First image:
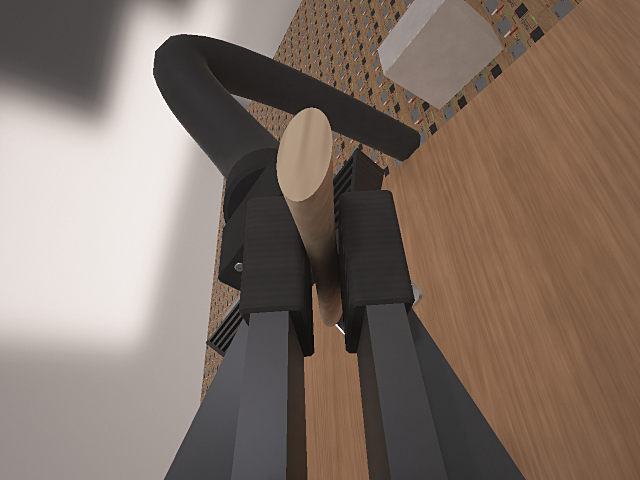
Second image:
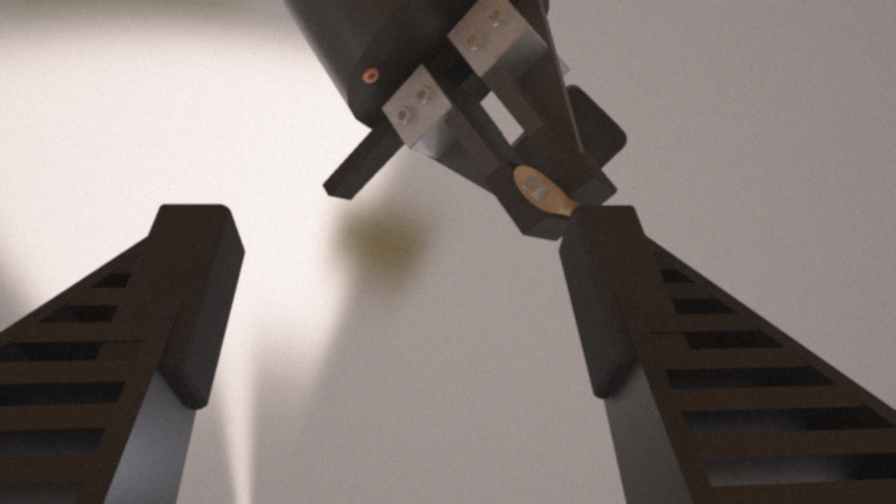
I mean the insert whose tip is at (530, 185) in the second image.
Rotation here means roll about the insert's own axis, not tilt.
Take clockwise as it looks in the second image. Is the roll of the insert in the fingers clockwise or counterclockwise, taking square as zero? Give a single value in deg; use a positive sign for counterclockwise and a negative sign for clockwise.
8
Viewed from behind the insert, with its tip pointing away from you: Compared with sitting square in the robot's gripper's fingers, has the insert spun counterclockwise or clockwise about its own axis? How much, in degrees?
clockwise, 8°
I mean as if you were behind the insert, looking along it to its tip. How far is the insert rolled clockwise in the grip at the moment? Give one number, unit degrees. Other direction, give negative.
8
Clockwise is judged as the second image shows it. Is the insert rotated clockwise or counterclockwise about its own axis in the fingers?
counterclockwise
